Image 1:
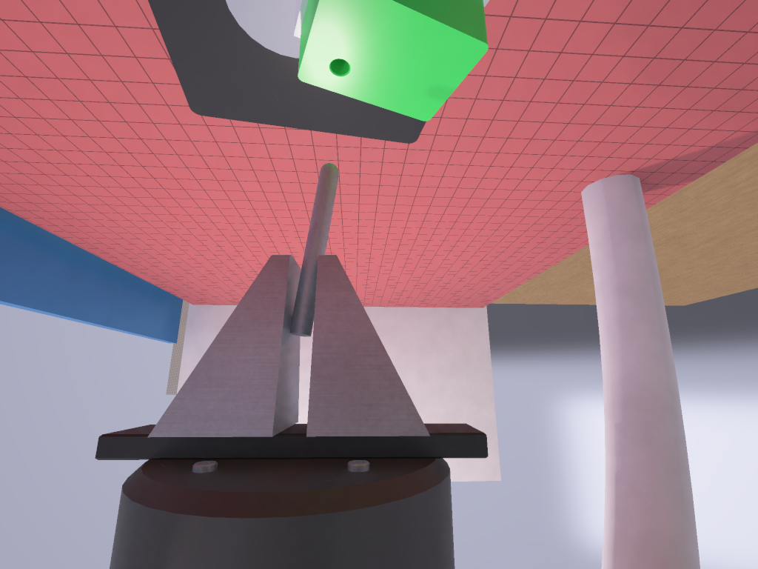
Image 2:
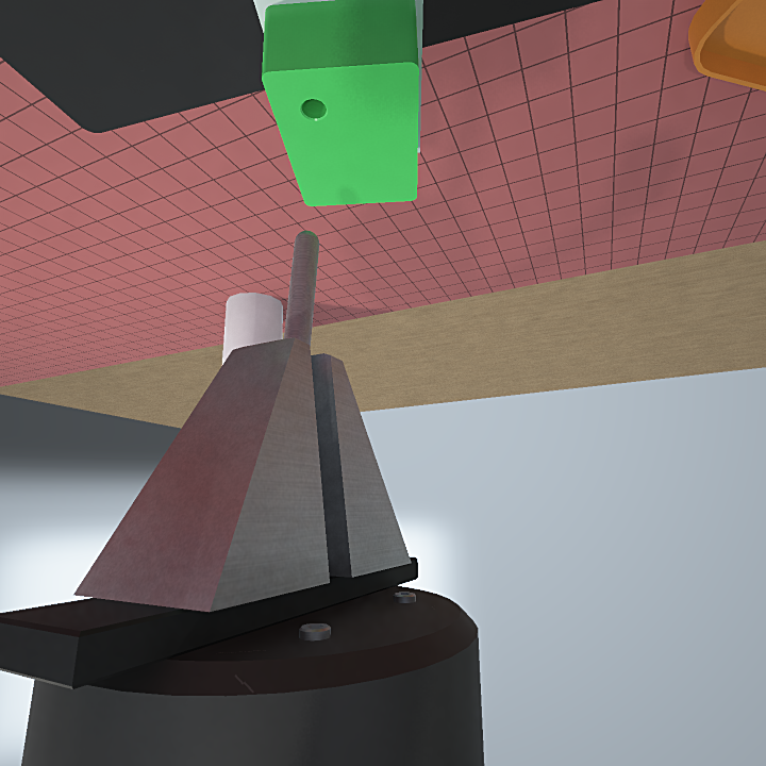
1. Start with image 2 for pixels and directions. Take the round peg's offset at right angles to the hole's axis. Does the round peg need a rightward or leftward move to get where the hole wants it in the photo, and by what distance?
Rightward, 1.0 mm
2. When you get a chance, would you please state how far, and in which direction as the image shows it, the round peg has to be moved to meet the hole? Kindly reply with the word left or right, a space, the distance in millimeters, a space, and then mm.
right 1.0 mm
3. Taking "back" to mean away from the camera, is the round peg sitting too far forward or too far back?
too far forward
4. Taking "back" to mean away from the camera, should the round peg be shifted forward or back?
back
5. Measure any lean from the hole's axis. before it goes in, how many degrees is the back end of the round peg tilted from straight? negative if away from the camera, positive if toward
+6°
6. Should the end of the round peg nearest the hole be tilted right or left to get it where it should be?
left
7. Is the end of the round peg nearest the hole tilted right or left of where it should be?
right
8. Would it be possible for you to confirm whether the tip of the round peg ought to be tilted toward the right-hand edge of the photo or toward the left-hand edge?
It ought to be tilted toward the left-hand edge.
